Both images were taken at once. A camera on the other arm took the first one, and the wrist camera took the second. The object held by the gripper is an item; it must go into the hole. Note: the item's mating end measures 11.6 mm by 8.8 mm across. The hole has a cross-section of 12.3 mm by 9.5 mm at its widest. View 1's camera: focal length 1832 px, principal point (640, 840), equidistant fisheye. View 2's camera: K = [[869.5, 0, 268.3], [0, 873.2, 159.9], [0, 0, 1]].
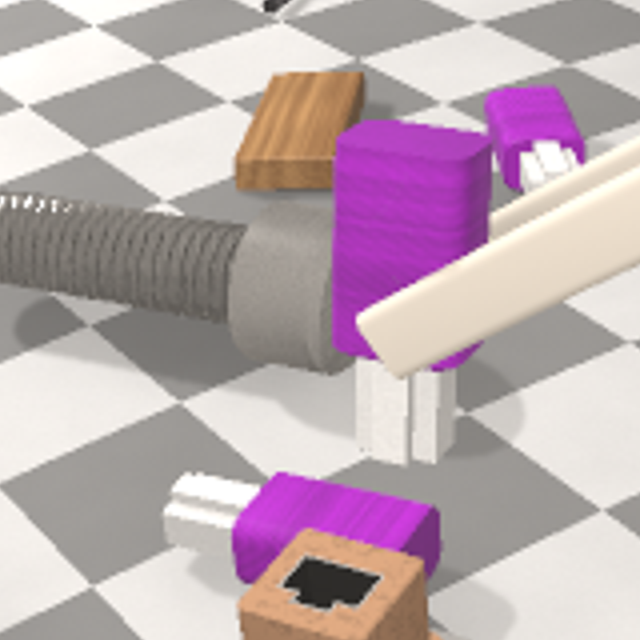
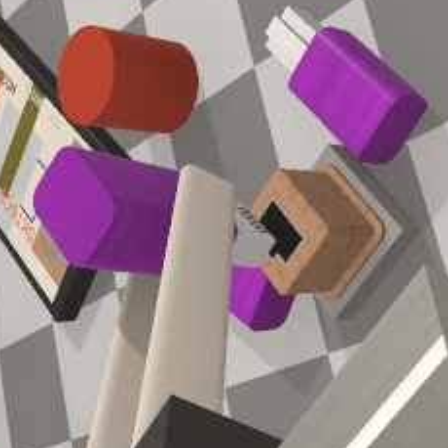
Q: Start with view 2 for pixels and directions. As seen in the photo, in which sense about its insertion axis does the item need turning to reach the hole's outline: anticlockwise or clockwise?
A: clockwise

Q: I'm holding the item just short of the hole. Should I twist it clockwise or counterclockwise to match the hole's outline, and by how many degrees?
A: Clockwise, 5 degrees.
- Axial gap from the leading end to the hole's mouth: 21 mm

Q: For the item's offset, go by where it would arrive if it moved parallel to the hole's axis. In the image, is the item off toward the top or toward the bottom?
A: Bottom

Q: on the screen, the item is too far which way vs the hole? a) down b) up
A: a

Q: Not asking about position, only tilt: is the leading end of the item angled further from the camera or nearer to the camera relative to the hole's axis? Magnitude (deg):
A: 7° further
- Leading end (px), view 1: (404, 446)
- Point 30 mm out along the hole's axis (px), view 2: (172, 231)
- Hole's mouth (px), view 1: (330, 581)

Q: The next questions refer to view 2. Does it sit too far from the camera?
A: No.

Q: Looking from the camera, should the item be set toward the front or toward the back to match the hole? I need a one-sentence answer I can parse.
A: It should be set toward the back.
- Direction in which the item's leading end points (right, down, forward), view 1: [-0.09, 0.77, 0.63]
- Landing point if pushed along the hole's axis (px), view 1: (413, 565)
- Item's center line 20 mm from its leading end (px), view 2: (178, 222)
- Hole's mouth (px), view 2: (279, 231)
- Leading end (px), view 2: (250, 234)

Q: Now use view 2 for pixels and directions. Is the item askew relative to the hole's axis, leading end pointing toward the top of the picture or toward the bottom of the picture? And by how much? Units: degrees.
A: 6° down
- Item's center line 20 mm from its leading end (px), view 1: (408, 311)
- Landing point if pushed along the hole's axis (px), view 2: (320, 234)
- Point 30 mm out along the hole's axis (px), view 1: (311, 405)

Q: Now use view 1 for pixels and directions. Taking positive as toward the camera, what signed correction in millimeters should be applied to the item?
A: +2 mm

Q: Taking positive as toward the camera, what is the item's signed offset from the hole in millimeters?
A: -2 mm
